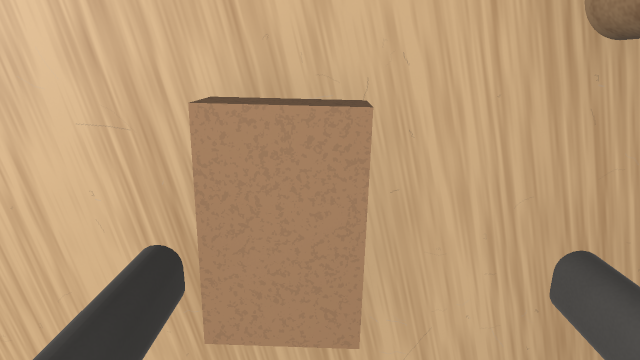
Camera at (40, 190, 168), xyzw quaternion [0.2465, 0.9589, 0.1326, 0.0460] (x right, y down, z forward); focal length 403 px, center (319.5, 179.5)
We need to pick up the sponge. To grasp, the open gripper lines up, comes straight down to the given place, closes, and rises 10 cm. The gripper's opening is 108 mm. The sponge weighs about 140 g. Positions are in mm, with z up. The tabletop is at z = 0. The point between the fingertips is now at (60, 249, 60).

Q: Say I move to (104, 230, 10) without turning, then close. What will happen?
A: It's held firmly, and lifts cleanly.
